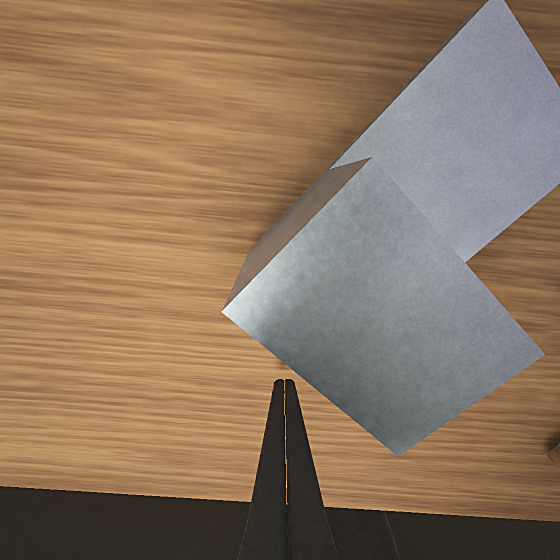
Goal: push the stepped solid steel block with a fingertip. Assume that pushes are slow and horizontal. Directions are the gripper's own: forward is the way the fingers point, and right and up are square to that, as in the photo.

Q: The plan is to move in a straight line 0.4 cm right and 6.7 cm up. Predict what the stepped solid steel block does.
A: It slides, and turns clockwise by about 25° (seen from above).
